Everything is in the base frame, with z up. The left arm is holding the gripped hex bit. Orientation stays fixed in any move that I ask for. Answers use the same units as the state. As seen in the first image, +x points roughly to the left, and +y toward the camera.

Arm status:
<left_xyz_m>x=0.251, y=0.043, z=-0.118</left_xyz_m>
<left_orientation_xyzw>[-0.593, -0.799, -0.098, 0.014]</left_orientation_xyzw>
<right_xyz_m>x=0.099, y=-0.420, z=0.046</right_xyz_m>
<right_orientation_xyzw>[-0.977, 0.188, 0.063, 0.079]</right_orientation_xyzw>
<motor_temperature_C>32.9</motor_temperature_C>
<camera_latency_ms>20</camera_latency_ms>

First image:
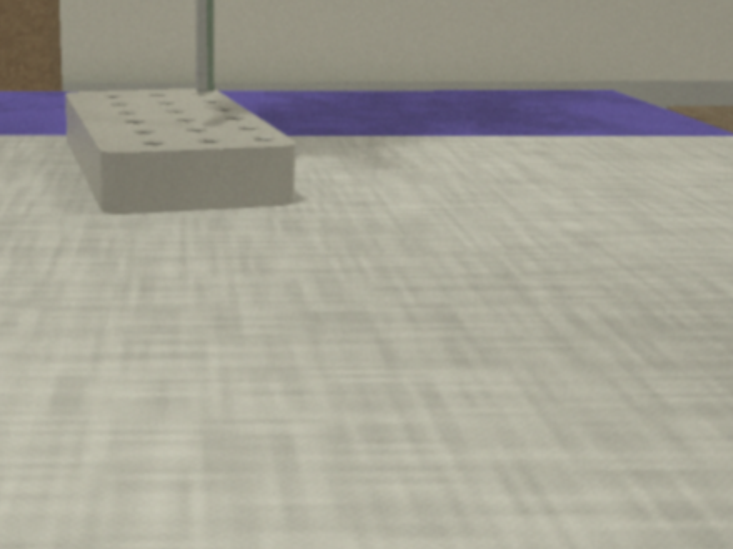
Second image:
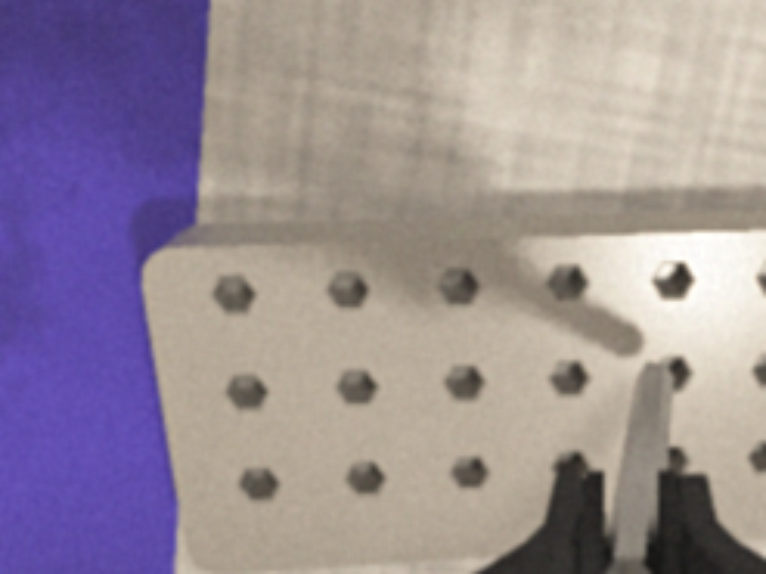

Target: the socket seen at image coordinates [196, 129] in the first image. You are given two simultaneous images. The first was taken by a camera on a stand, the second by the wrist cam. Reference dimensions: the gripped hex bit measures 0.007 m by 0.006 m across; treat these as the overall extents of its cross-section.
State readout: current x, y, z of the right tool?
x=0.099, y=-0.420, z=0.046
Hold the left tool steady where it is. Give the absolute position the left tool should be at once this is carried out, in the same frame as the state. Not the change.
x=0.251, y=0.043, z=-0.118
